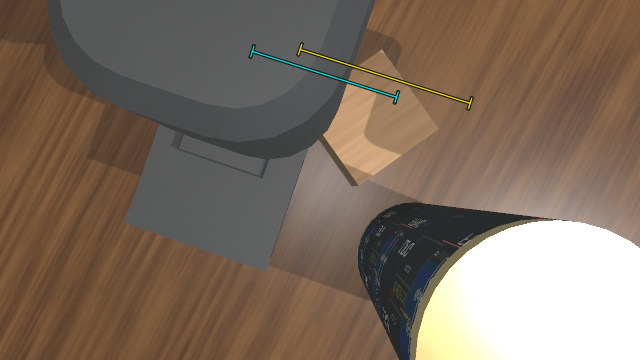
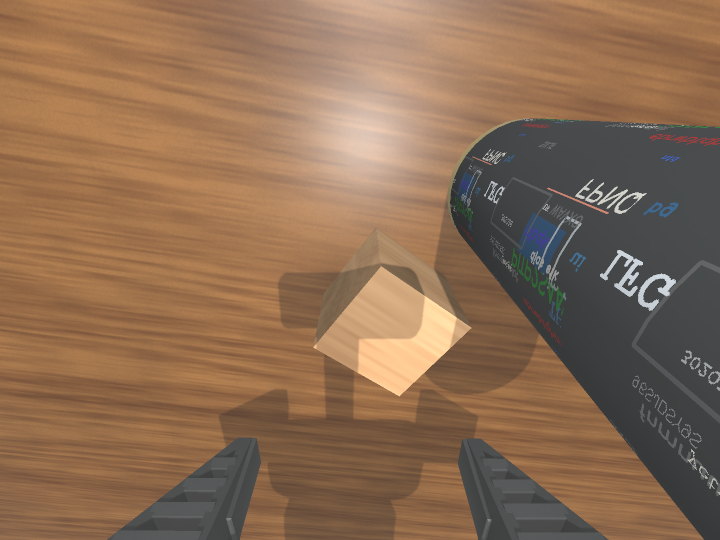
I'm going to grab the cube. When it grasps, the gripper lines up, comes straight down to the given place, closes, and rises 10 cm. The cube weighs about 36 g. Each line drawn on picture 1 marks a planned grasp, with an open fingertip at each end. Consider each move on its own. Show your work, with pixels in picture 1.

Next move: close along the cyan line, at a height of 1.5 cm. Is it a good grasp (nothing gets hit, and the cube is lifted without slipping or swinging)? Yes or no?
Open fingertips: (252, 51) and (396, 97)
Way in: a finger hits the cube at (407, 85).
Answer: No

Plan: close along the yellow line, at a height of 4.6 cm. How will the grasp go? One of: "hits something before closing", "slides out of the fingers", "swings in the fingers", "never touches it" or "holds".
Open fingertips: (300, 49) and (470, 103)
Way in: clear.
Between the pads: nothing. They close 0.6 cm short of it.
Answer: never touches it
